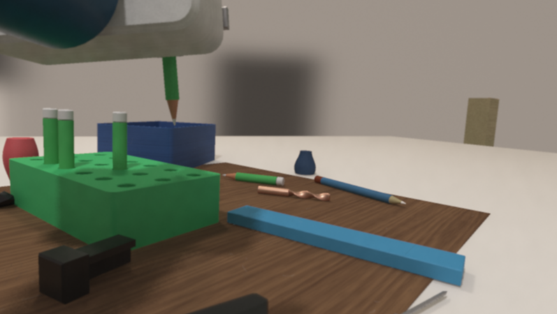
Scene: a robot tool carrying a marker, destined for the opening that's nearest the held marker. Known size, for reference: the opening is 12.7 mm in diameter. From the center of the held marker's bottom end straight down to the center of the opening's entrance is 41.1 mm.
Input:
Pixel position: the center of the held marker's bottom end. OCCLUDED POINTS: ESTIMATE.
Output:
(174, 125)

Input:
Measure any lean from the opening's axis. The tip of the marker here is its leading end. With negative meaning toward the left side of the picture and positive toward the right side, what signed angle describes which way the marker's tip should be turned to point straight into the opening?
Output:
-5°

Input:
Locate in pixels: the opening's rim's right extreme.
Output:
(177, 169)

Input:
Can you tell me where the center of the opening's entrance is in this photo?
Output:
(170, 169)

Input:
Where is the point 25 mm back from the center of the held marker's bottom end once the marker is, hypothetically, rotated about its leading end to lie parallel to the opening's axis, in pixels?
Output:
(175, 97)

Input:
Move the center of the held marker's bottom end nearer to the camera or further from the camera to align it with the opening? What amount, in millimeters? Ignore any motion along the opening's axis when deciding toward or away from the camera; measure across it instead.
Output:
Hard to tell from this view: somewhere between 4.0 mm nearer and 18.0 mm further. I'd look again from closer, or from another side.

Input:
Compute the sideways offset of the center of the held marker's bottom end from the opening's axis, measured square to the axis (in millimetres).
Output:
4.1
